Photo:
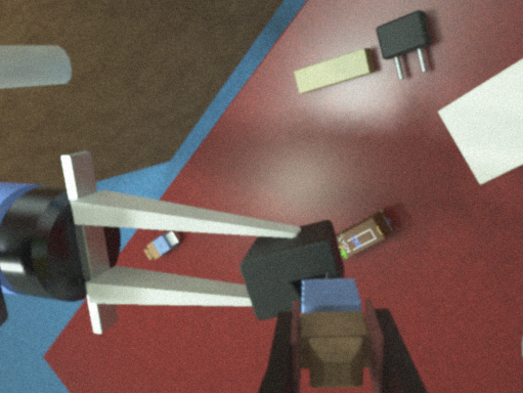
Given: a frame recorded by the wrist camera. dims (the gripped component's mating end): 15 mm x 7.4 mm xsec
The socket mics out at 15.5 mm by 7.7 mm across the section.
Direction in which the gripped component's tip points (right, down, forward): [0.01, -0.24, 0.97]
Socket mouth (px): (310, 287)
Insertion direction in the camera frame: [0.07, -0.25, 0.96]
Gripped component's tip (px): (327, 286)
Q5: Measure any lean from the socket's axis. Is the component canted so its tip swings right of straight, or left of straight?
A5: Left
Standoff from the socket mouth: 3.8 mm
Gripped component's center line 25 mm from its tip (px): (330, 312)
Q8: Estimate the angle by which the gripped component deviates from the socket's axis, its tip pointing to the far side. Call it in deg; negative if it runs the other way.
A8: 1
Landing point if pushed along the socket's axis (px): (328, 283)
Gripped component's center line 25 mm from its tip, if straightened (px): (326, 313)
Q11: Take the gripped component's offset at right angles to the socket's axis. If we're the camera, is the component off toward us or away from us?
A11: toward us
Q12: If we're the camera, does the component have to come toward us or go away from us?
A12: away from us
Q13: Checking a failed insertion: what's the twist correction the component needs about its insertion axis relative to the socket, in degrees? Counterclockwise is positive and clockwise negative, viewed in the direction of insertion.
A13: 14°
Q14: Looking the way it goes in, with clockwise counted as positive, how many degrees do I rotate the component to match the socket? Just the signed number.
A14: -14
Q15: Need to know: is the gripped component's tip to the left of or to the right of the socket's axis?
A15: Right
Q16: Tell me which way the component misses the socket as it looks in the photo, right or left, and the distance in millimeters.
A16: Right, 7.1 millimeters
